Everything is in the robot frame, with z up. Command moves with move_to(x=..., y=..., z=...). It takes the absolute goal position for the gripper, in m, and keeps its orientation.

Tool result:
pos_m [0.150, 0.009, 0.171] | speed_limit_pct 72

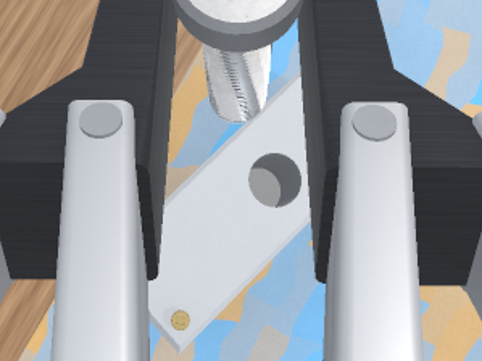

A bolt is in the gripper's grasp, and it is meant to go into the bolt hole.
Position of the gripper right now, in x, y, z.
[0.150, 0.009, 0.171]
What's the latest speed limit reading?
72%
